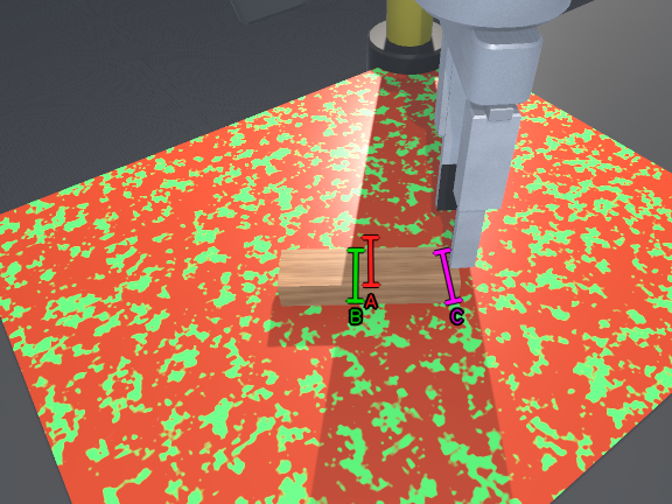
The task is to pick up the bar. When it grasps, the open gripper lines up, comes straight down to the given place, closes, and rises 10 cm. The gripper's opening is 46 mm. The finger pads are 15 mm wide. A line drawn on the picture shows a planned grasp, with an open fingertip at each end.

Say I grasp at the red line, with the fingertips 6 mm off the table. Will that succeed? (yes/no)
no
